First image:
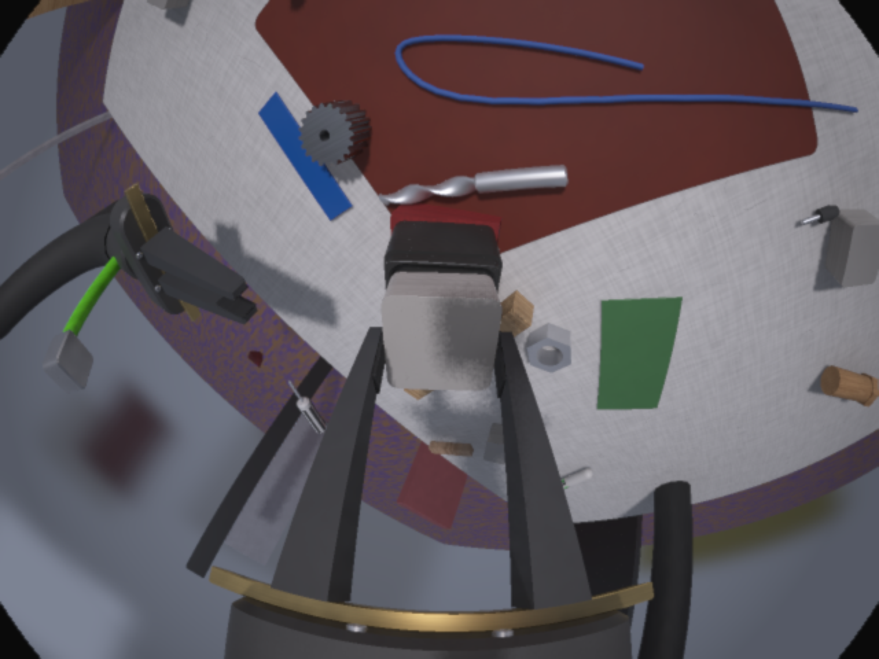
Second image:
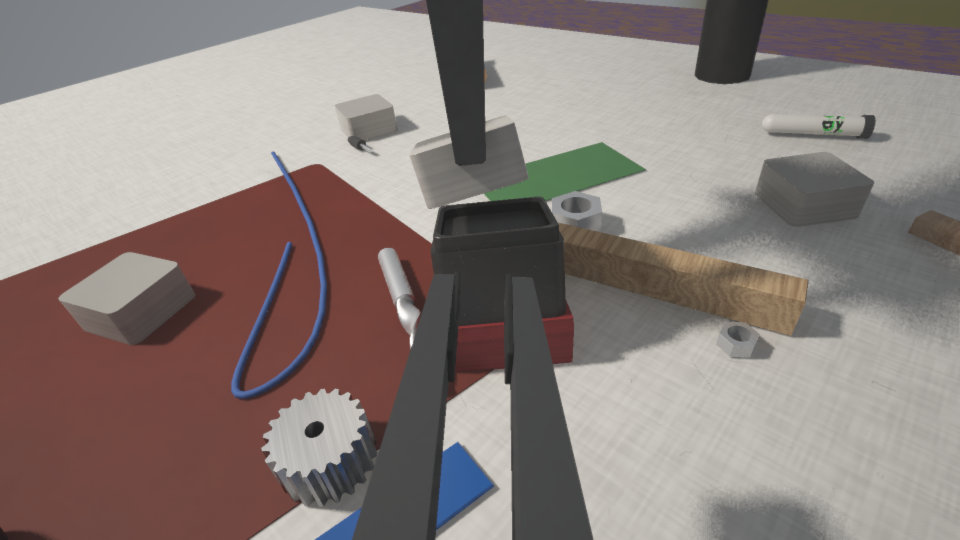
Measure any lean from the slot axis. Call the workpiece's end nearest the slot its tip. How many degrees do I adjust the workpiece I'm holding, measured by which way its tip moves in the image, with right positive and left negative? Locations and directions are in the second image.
-11°
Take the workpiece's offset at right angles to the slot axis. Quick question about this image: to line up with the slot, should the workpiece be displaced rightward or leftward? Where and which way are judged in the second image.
It should be displaced rightward.
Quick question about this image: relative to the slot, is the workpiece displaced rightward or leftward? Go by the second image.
It's displaced leftward.
